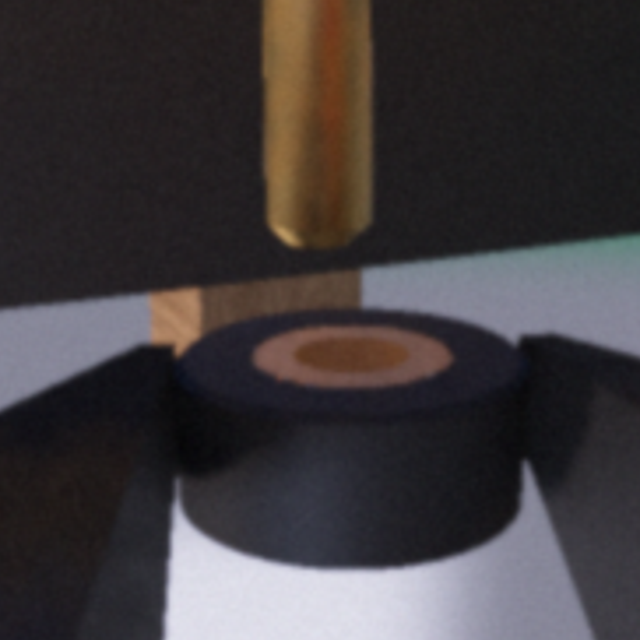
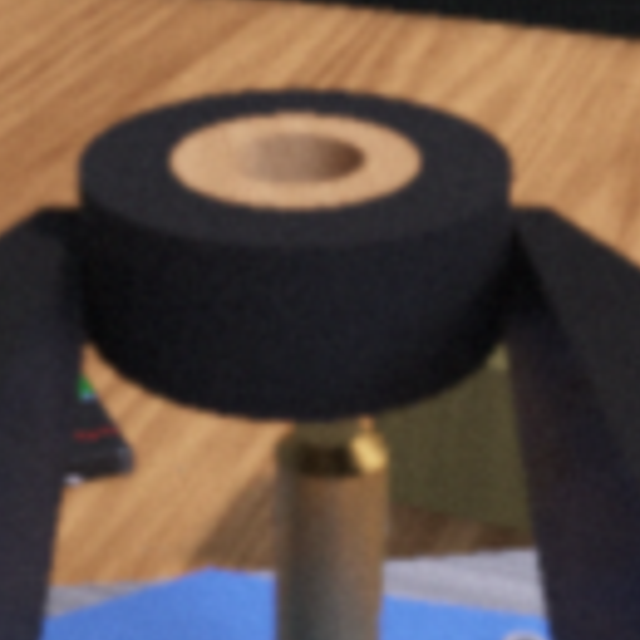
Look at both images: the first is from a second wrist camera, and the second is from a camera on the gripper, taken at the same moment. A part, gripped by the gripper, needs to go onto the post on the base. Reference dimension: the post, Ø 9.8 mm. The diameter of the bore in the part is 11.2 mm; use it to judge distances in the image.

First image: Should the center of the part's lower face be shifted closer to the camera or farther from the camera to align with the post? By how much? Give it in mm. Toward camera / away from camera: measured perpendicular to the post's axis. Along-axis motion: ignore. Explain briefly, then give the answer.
The first image: leading end at (351, 354), post at (319, 241)
The second image: leading end at (295, 325), post at (330, 429)
Let g be the gap along the axis, d the offset away from the first image's camera, and s the offset to the right in the first image
s ≈ 3.1 mm
In the first image it looks 10.8 mm out along the axis: 0.97 g - 0.22 d = 10.8
In the second image it looks 8.5 mm out along the axis: 0.87 g + 0.5 d - 0.05 s = 8.5
Solving: g = 10.8 mm, d = -1.5 mm
Answer: farther, 1.5 mm
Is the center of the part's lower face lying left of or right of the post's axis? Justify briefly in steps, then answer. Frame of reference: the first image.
Leading end at (351, 354), post at (319, 241)
Gap along the axis ≈ 10.8 mm
Pushed straight on, it lands at (352, 244)
Its miss has a component of 32.9 px right
Scale that way ≈ 10.59 px/mm
Offset = 32.9 / 10.59 = 3.1 mm
Answer: right
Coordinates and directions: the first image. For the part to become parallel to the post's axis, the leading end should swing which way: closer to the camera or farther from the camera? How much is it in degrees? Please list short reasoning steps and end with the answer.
Leading end at (351, 354)
10 mm back along its center line: (351, 450)
If it were straight, that would be at (351, 450)
The difference has a component of 0.0 px farther from the camera
At about 3.84 px/mm, that's 0.0 / 3.84 = 0.0 mm
Its back end leans asin(0.0 / 10) = 0° that way
Answer: 0°
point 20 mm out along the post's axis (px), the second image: (332, 212)
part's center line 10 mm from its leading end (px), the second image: (295, 212)
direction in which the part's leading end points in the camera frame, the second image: [0.00, 0.90, 0.43]
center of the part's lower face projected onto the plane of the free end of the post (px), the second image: (295, 439)
